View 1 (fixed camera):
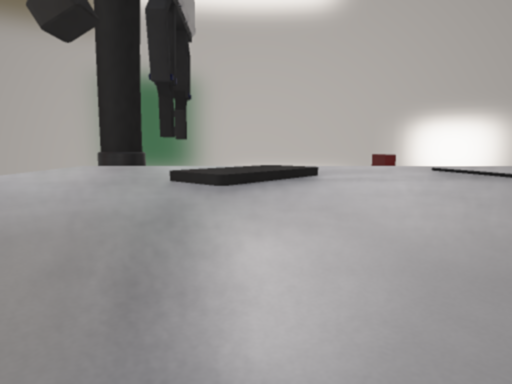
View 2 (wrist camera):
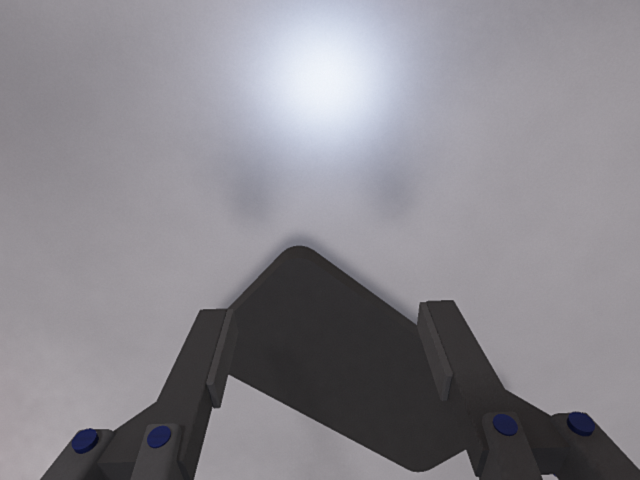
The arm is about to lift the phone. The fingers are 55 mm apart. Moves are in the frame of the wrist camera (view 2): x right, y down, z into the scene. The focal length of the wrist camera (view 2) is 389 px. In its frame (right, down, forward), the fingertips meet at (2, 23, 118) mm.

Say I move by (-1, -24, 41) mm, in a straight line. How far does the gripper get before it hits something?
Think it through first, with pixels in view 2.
Path of the gripper's tip: (326, 316) to (323, 237)
Height above the table: 36 mm to -12 mm
After 38 mm, a finger hits the table at (395, 258).
Answer: About 38 mm

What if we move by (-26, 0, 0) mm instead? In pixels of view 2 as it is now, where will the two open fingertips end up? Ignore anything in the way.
(151, 320) and (332, 313)

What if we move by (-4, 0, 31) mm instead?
(243, 303) and (386, 298)

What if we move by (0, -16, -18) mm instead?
(221, 273) and (435, 264)

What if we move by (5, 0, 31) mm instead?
(267, 303) and (411, 298)
